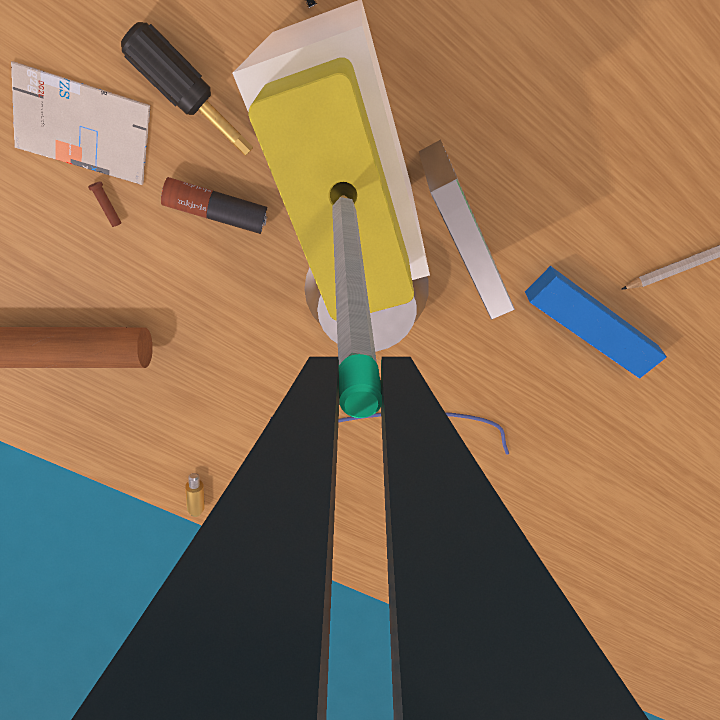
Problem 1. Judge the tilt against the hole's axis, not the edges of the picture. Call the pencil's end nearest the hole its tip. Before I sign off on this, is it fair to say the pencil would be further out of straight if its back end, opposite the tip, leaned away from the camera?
No
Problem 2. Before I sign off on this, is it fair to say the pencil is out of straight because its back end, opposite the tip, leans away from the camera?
No
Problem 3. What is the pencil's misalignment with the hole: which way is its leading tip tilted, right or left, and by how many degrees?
Left, 3.0 degrees
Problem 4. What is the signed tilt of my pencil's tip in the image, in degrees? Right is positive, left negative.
-3.0°
